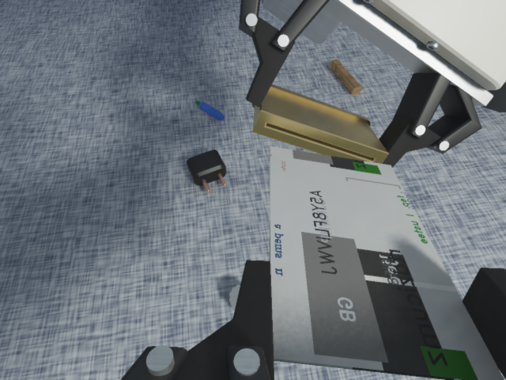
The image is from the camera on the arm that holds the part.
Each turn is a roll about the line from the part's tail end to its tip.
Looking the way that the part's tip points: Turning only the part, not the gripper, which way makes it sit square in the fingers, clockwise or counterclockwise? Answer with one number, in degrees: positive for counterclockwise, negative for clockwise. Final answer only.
+8

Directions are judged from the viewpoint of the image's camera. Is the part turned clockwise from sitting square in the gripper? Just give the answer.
Yes

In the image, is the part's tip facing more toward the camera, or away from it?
Away
